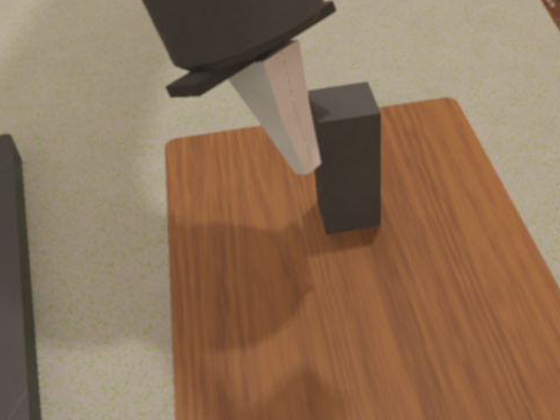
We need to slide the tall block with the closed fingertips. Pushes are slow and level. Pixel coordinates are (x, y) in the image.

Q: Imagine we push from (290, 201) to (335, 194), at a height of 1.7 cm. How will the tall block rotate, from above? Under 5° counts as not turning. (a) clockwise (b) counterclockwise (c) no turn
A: c
